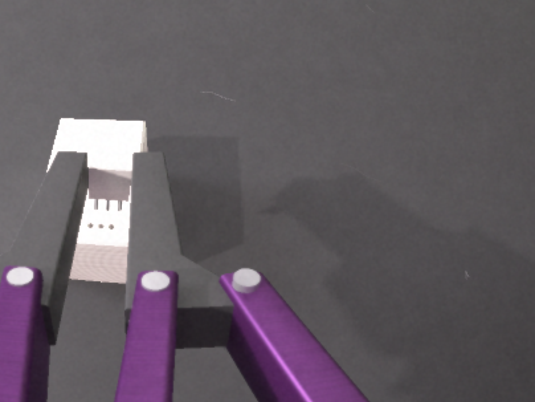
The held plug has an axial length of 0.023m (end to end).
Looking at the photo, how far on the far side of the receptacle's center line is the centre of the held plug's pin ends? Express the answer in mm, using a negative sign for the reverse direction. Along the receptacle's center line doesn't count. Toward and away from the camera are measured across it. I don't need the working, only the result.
-2
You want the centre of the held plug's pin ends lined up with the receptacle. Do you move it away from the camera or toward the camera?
away
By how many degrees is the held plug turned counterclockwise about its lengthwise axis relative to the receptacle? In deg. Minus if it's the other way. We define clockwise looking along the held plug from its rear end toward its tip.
5
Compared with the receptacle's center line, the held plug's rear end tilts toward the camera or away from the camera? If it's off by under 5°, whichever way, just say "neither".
neither
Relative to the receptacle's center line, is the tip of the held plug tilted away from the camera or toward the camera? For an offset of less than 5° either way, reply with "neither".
neither
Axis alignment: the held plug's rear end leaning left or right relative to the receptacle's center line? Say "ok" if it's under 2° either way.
right
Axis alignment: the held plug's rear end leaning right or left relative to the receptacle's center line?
right
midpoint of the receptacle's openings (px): [101, 226]
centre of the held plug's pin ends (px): [107, 209]
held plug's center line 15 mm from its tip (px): [109, 179]
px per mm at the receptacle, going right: 3.0
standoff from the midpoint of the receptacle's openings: 13 mm
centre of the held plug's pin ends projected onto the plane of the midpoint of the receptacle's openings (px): [112, 229]
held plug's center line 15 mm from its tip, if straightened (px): [101, 181]
